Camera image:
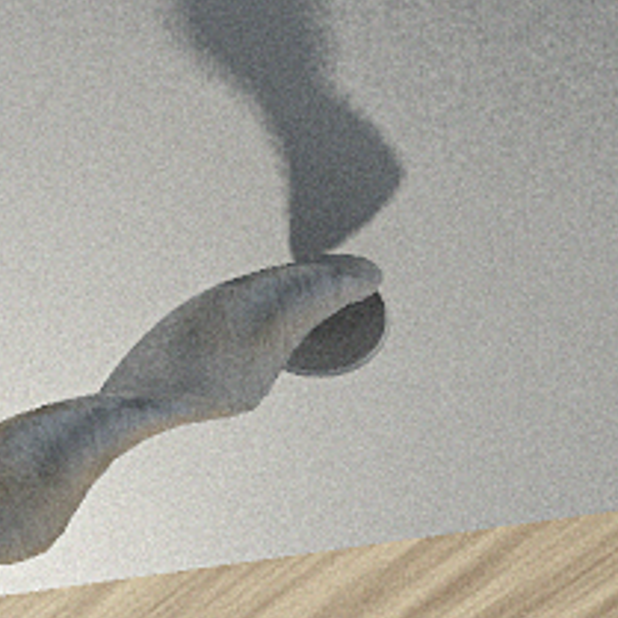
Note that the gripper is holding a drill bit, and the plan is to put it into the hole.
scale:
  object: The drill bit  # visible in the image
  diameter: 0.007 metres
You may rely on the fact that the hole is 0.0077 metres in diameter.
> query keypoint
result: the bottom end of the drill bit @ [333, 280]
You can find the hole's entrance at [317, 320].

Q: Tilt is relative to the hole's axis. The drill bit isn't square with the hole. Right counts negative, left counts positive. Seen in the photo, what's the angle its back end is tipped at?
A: 34°

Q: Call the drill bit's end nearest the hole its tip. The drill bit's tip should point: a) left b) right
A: a

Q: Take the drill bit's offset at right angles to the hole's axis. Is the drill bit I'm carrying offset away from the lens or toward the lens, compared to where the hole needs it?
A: It's offset toward the lens.

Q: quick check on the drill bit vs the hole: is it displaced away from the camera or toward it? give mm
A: toward the camera, 4.6 mm
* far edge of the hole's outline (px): [314, 373]
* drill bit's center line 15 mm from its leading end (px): [166, 390]
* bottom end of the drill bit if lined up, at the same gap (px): [315, 346]
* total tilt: 34°
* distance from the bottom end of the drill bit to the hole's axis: 4.7 mm
